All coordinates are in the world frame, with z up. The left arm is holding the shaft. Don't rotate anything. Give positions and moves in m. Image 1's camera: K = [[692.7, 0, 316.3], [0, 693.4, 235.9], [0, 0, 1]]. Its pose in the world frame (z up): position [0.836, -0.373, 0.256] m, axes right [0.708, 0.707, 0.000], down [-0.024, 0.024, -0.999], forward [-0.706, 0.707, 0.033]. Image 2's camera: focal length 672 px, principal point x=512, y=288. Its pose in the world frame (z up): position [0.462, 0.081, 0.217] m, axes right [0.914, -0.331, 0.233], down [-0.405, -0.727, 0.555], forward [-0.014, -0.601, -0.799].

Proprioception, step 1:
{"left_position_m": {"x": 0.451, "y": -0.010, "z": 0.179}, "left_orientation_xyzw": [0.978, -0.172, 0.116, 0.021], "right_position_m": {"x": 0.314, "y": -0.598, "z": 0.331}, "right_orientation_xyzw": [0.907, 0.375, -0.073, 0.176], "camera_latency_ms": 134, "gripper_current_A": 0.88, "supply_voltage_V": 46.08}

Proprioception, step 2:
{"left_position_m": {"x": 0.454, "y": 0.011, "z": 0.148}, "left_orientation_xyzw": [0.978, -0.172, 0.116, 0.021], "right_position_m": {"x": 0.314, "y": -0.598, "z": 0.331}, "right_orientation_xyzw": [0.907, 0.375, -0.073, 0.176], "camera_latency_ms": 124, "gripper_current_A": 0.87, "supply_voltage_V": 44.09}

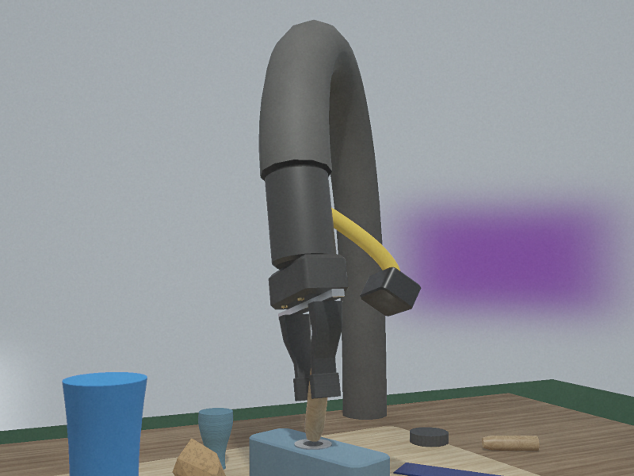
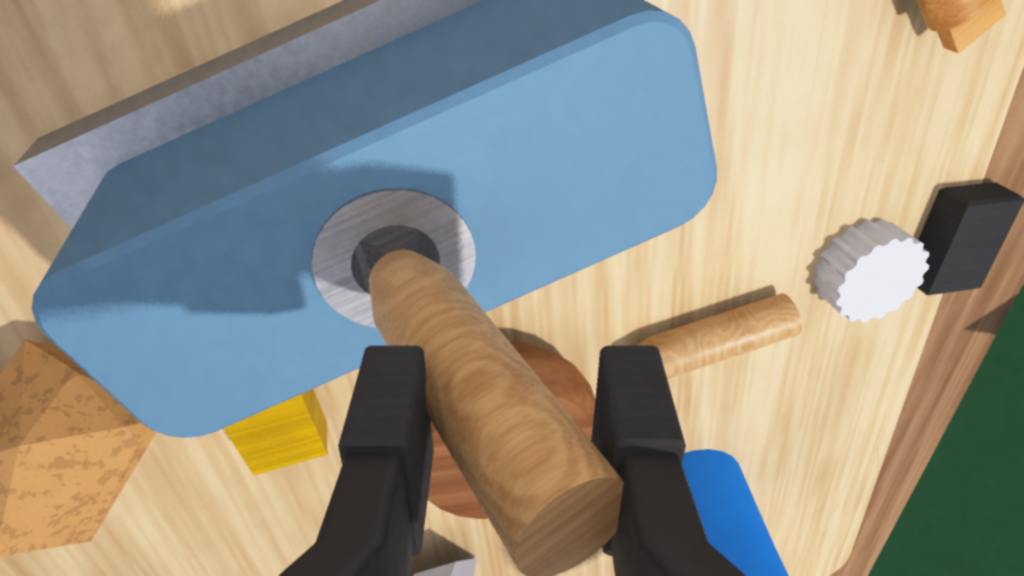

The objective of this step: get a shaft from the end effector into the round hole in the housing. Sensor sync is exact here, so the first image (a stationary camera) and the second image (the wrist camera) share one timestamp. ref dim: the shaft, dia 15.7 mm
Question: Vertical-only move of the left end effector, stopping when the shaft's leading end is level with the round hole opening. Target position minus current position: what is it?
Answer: {"x": 0.000, "y": 0.000, "z": -0.004}
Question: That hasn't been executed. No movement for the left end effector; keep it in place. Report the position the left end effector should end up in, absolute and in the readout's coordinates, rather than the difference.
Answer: {"x": 0.454, "y": 0.011, "z": 0.148}
